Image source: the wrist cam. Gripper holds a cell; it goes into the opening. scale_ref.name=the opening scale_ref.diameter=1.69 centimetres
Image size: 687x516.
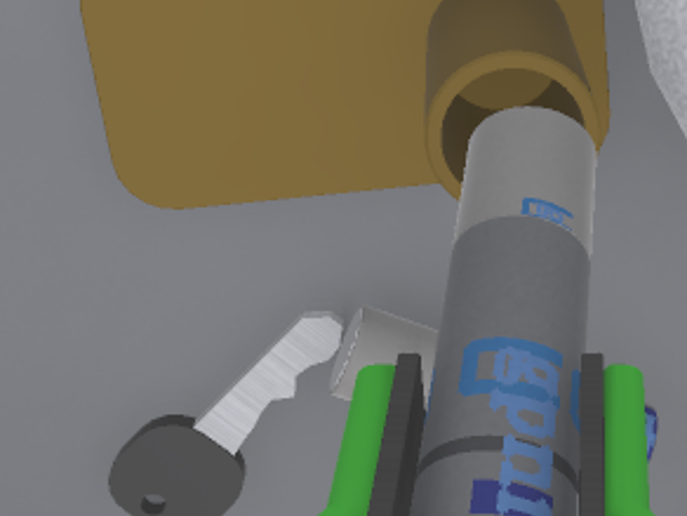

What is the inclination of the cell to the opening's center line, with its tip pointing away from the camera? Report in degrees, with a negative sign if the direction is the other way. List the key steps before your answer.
Tip at (532, 152)
30 mm back along its center line: (509, 370)
If it were straight, that would be at (555, 269)
The difference has a component of 104.0 px away from the camera
At about 9.62 px/mm, that's 104.0 / 9.62 = 10.8 mm
Its tail end leans asin(10.8 / 30) = 21° that way, so its tip points towards the camera
So: -21
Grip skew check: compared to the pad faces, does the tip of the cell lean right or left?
right
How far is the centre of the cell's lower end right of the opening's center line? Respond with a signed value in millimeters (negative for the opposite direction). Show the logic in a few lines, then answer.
Tip at (532, 152), opening at (513, 137)
Gap along the axis ≈ 6.9 mm
Pushed straight in, it lands at (528, 131)
Its miss has a component of 15.9 px right
Scale that way ≈ 8.6 px/mm
Offset = 15.9 / 8.6 = 1.8 mm
So: 1.8
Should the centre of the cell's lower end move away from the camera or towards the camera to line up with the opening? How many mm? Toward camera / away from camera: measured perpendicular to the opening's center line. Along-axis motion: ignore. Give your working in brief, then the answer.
Tip at (532, 152), opening at (513, 137)
Gap along the axis ≈ 6.9 mm
Pushed straight in, it lands at (528, 131)
Its miss has a component of 3.5 px towards the camera
Scale that way ≈ 8.07 px/mm
Offset = 3.5 / 8.07 = 0.4 mm
So: 0.4 mm away
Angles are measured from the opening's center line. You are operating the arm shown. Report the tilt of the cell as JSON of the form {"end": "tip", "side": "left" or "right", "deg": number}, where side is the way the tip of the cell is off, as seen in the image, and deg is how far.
{"end": "tip", "side": "right", "deg": 11}
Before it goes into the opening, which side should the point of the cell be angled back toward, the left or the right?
It should be angled back toward the left.
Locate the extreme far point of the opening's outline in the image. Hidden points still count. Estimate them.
(525, 203)
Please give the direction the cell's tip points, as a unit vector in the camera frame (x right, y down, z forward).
[0.04, -0.68, 0.73]
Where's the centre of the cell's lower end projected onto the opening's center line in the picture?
(516, 158)
